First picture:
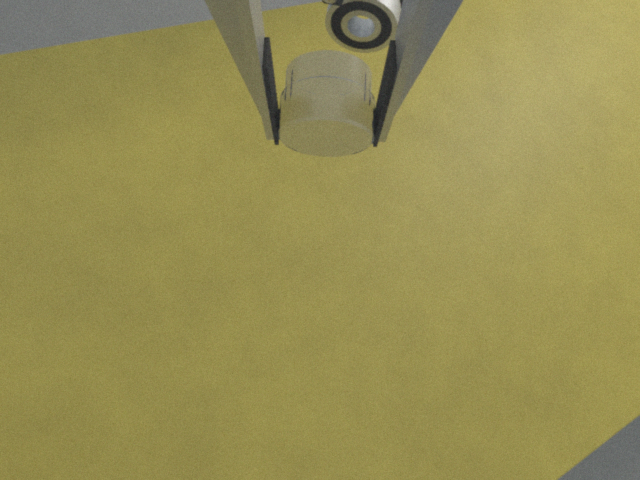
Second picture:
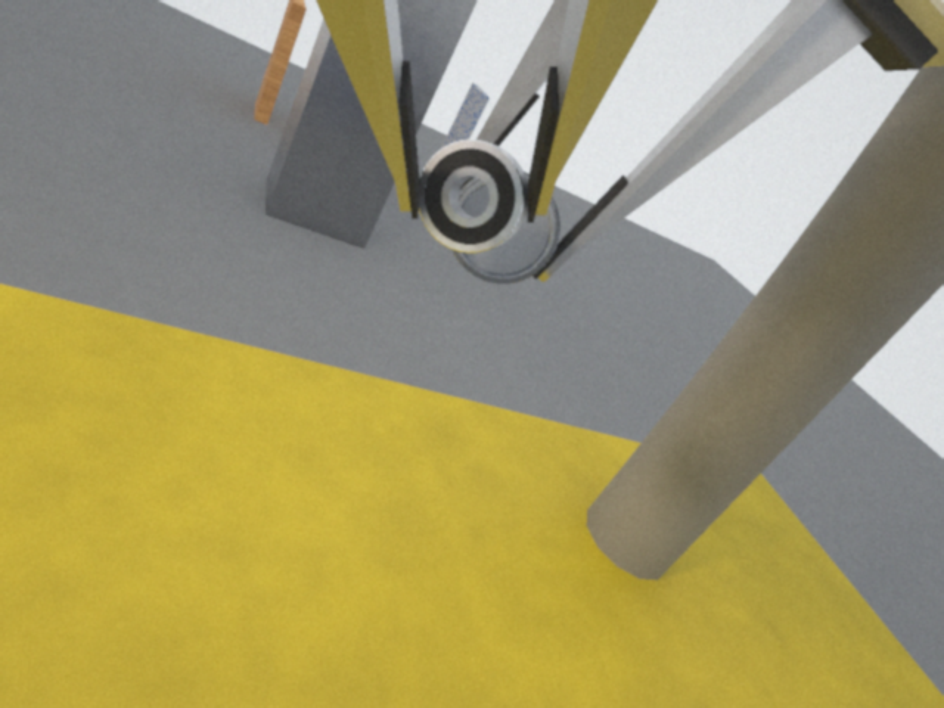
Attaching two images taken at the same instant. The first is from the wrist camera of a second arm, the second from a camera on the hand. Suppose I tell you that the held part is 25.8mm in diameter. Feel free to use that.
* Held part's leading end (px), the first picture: [360, 26]
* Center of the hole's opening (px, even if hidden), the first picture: [328, 75]
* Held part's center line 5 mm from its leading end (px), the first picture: [363, 15]
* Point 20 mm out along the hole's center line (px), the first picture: [331, 24]
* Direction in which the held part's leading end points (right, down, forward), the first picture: [-0.19, 0.94, -0.28]
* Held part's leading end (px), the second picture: [477, 197]
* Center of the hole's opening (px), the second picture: [503, 229]
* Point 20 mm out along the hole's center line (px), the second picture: [502, 234]
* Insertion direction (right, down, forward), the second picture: [0.06, -0.25, 0.97]
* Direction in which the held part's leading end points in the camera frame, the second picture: [0.24, -0.24, 0.94]
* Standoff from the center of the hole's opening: 18 mm
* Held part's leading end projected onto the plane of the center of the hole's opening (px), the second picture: [480, 196]
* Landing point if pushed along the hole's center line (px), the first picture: [359, 73]

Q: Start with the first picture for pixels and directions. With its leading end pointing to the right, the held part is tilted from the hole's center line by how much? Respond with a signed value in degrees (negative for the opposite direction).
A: -8

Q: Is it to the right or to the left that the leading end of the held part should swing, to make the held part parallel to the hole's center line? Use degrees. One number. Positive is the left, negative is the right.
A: -8

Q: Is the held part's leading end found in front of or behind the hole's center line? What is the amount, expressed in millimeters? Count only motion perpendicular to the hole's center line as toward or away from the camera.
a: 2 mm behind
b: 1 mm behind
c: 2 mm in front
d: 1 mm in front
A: c

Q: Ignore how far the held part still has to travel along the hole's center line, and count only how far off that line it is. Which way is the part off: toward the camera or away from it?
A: Toward the camera, 2 mm.

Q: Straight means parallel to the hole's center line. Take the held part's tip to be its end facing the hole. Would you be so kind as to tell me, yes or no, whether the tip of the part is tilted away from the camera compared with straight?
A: No

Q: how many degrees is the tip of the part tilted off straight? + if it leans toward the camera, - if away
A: +7°
